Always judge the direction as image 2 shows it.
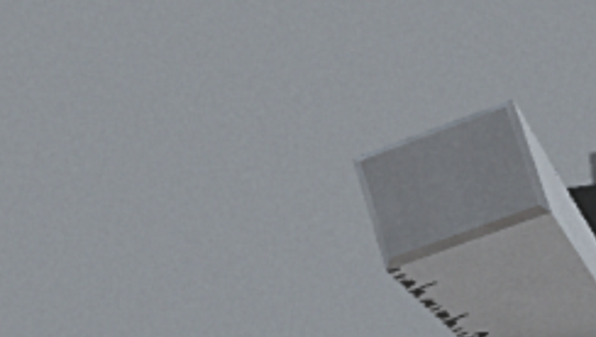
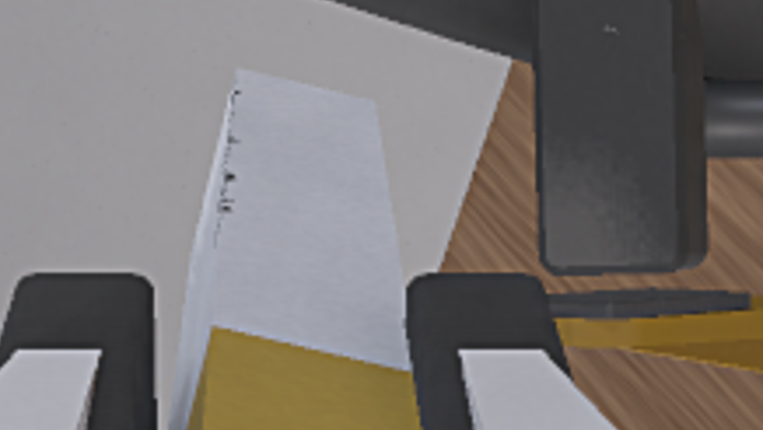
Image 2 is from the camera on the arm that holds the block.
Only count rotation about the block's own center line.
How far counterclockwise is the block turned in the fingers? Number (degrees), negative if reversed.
-14

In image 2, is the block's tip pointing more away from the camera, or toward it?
Away

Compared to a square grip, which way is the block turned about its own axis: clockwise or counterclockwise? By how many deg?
Clockwise, 14 degrees
